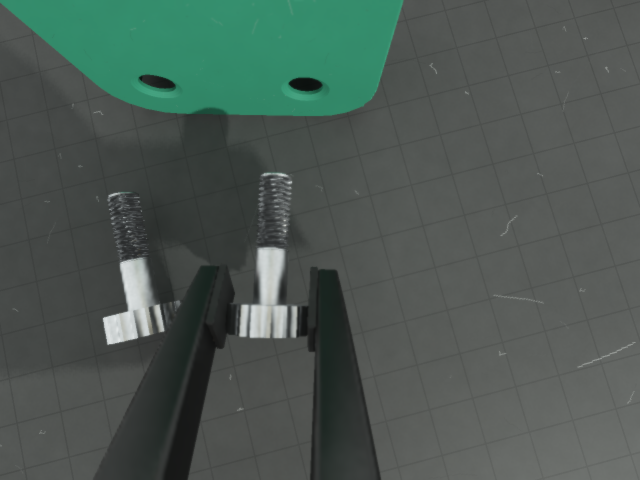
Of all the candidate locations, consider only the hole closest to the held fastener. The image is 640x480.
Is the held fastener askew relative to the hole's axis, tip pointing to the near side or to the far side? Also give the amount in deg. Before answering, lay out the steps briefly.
If it were straight, the held fastener would be seen about 76° from end-on
It's seen about 73° from end-on
Its tail end leans 76 - 73 = 3° to the near side, so its tip points to the far side
=> Far side, 3 degrees

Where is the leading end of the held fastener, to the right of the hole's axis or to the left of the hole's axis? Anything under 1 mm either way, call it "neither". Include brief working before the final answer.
Tip at (275, 177), hole at (305, 89)
Gap along the axis ≈ 22.7 mm
Pushed straight in, it lands at (279, 87)
Its miss has a component of 26.5 px left
Scale that way ≈ 4.03 px/mm
Offset = 26.5 / 4.03 = 6.6 mm
=> Left

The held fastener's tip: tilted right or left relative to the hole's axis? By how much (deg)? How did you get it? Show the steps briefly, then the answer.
Tip at (275, 177)
30 mm back along its center line: (269, 302)
If it were straight, that would be at (271, 302)
The difference has a component of 1.7 px left
At about 4.32 px/mm, that's 1.7 / 4.32 = 0.4 mm
Its tail end leans asin(0.4 / 30) = 1° that way, so its tip points right
=> Right, 1 degree

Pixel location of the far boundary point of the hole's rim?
(304, 97)

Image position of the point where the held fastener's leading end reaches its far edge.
(276, 181)

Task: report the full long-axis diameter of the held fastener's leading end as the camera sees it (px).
32 px

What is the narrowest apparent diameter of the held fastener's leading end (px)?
9 px

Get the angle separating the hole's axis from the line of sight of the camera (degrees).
63 degrees
